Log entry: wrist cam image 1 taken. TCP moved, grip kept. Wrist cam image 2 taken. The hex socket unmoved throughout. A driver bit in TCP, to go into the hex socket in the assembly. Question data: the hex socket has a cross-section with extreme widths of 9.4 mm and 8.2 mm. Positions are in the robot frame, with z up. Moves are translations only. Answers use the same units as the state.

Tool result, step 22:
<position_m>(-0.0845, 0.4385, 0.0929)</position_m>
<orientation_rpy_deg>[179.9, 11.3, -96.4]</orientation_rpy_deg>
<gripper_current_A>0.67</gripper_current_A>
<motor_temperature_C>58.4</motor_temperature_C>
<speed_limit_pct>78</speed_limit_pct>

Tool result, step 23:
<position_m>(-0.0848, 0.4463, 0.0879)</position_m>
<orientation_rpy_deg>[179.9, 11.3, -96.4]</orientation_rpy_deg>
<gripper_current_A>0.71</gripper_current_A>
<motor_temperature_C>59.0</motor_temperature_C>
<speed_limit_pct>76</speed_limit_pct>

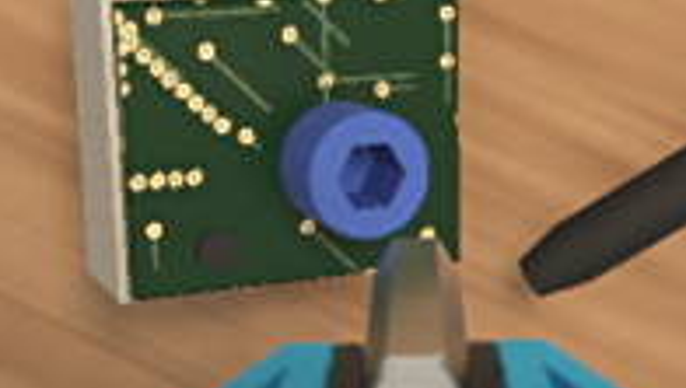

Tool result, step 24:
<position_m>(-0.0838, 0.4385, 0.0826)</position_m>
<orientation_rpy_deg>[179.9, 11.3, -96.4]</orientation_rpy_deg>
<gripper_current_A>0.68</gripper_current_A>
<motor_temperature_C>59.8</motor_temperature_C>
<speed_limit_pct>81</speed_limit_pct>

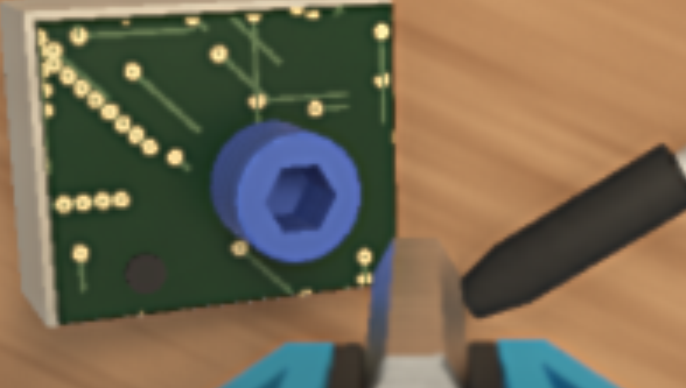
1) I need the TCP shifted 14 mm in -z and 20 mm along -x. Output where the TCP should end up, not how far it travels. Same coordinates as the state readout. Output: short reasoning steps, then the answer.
Now at (-0.0838, 0.4385, 0.0826)
Move by (-0.0200, 0.0000, -0.0140)
x: -0.0838 - 0.0200 = -0.1038
y: 0.4385 + 0.0000 = 0.4385
z: 0.0826 - 0.0140 = 0.0686
=> (-0.1038, 0.4385, 0.0686)
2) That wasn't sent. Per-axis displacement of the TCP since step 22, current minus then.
(0.0007, 0.0000, -0.0103)
